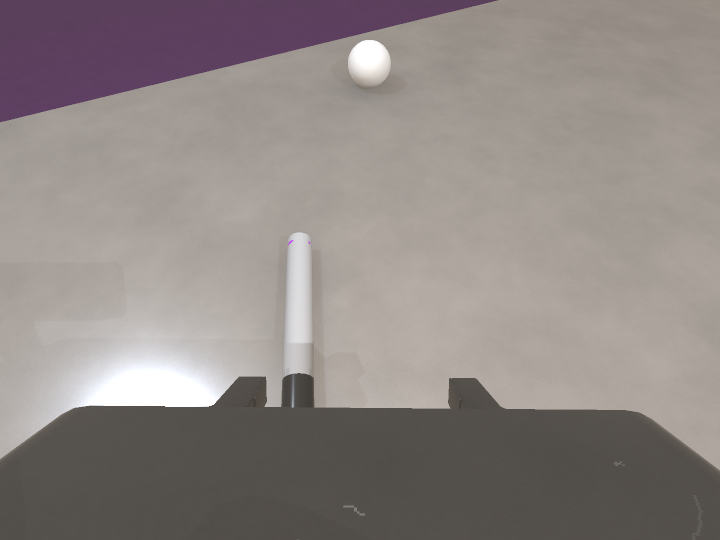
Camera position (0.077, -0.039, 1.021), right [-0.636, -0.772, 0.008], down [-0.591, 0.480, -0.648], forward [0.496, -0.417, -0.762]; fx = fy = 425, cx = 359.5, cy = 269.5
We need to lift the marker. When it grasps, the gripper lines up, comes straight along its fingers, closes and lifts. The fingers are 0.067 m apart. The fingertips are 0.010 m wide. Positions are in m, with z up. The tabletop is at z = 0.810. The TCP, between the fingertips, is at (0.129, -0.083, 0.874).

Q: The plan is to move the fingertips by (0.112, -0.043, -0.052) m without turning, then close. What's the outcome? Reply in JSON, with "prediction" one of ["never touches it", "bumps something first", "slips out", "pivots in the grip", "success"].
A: {"prediction": "success"}

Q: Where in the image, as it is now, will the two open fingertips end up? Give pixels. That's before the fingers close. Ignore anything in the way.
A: (245, 255) and (351, 256)

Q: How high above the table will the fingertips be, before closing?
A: 0.011 m

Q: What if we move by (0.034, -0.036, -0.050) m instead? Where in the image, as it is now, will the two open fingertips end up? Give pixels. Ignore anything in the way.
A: (306, 343) and (432, 344)

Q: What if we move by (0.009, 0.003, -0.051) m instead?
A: (268, 426) and (412, 428)
